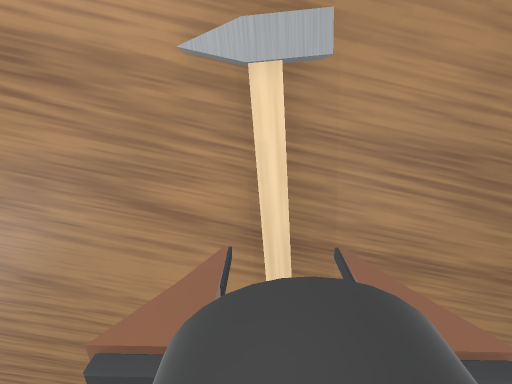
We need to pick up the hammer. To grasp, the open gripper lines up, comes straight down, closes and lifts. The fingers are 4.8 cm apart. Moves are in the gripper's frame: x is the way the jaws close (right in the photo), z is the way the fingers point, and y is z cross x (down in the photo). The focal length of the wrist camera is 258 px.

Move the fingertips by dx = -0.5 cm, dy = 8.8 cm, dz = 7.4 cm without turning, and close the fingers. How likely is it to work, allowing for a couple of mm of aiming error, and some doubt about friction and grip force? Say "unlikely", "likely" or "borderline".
unlikely

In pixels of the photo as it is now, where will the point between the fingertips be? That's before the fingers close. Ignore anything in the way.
(267, 291)
